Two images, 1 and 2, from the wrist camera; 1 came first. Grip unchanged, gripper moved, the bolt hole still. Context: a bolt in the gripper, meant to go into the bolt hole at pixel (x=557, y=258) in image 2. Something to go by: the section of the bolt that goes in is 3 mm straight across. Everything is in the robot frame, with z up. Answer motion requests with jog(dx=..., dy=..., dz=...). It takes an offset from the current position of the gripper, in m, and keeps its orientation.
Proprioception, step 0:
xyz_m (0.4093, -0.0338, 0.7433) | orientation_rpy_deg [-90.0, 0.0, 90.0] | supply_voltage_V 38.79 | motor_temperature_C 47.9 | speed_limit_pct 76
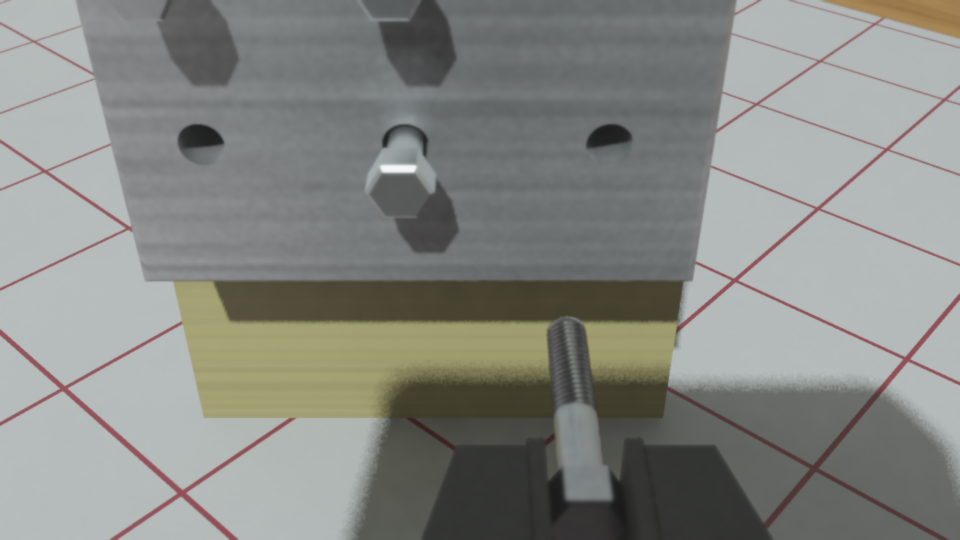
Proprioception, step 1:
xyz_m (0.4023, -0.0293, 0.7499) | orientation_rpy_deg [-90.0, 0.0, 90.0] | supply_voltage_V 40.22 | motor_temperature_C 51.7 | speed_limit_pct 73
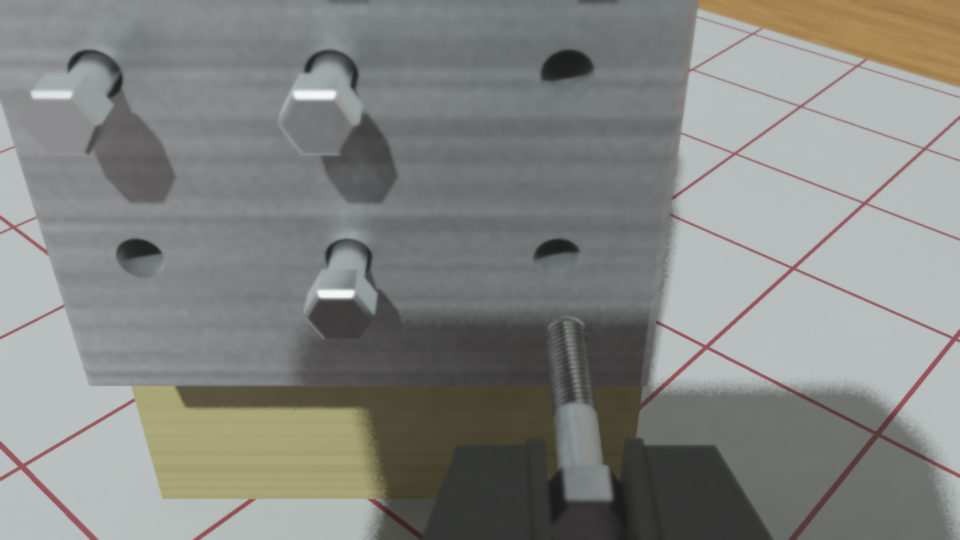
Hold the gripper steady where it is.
jog(dx=0.0000, dy=0.0000, dz=0.0000)
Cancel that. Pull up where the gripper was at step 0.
(0.4093, -0.0338, 0.7433)
